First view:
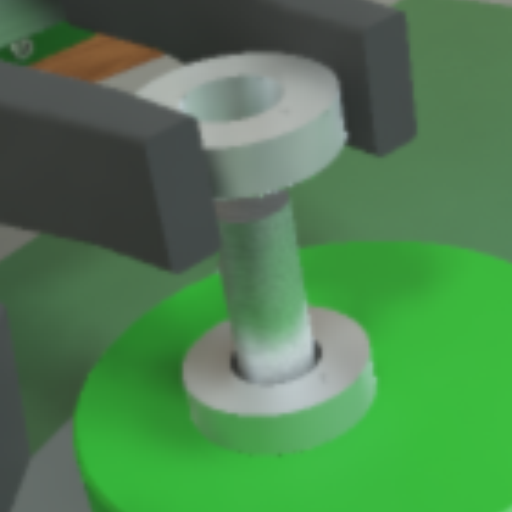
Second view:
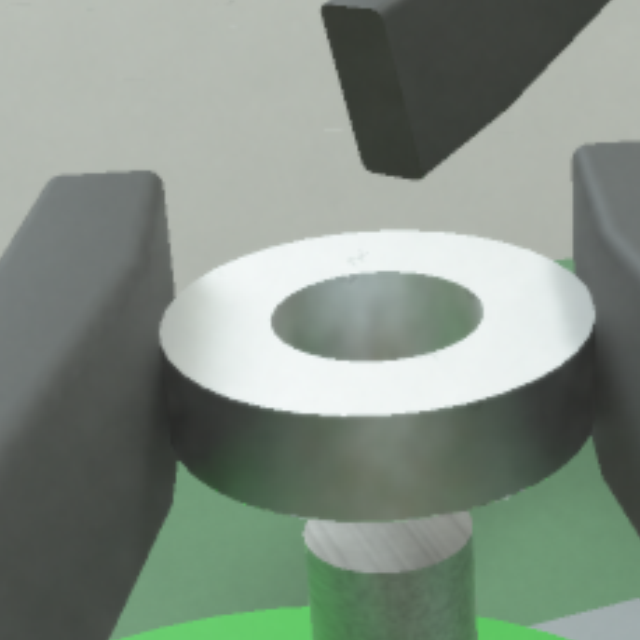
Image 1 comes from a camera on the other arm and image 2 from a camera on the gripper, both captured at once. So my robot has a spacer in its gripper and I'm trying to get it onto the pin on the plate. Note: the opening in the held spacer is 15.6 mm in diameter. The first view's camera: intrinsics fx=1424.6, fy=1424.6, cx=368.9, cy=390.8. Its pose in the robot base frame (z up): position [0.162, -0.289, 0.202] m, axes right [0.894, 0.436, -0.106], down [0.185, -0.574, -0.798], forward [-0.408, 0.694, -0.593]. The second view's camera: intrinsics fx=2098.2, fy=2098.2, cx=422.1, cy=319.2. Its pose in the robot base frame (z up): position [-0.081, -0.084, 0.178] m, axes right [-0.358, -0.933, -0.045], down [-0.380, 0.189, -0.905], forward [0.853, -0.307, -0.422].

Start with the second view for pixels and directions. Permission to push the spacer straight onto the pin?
Yes. It's lined up and straight, so slide it straight on.
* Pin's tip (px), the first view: (248, 201)
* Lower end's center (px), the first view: (240, 149)
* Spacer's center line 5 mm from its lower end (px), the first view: (235, 119)
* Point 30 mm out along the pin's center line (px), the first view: (215, 16)
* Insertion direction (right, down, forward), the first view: [0.11, 0.80, 0.59]
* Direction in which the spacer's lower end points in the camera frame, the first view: [0.11, 0.80, 0.60]
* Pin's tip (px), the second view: (388, 528)
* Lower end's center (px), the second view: (382, 416)
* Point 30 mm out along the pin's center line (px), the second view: (366, 157)
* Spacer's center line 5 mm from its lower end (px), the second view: (379, 356)
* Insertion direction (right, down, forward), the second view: [0.04, 0.91, 0.42]
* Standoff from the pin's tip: 9.2 mm
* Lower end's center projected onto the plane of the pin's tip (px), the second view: (389, 523)
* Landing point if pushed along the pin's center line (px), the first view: (250, 203)
